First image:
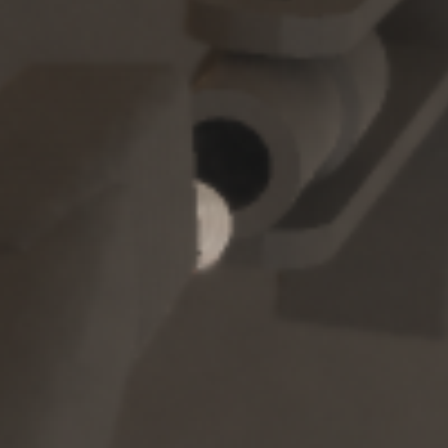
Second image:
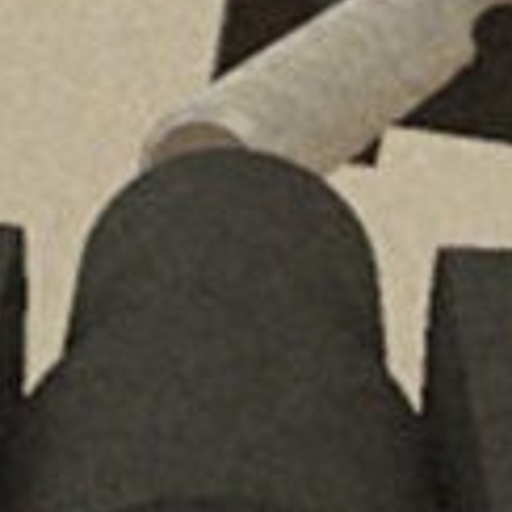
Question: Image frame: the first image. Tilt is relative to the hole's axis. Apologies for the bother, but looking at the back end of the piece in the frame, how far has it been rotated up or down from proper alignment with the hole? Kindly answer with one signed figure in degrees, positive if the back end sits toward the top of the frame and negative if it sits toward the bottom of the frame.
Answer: +18°
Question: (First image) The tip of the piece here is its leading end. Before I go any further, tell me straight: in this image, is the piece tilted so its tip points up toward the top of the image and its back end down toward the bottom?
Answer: No
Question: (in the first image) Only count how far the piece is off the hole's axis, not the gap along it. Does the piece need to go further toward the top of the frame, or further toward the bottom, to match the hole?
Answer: Further toward the top
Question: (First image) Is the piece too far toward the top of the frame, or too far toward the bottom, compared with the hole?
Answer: Too far toward the bottom
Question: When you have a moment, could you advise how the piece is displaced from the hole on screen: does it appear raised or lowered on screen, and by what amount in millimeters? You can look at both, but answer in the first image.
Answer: Lowered, 1.5 mm
